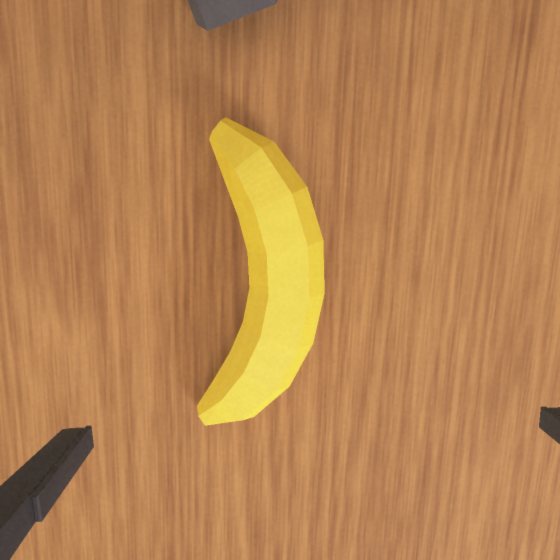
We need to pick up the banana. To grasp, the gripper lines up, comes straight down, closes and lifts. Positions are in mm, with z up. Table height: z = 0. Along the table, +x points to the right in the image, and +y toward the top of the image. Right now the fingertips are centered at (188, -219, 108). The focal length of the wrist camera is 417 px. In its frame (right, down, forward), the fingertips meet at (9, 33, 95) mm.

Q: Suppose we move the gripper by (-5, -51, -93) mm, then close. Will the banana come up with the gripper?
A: No.

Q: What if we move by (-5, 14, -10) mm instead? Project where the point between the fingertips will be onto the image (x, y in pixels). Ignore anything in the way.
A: (294, 353)

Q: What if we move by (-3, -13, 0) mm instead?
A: (306, 476)

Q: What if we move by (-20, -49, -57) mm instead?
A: (246, 465)

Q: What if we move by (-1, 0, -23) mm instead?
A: (305, 383)

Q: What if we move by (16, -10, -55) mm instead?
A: (342, 370)

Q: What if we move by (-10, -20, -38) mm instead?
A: (272, 421)

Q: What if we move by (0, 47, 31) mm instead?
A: (359, 223)

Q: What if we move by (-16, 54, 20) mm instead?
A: (243, 179)
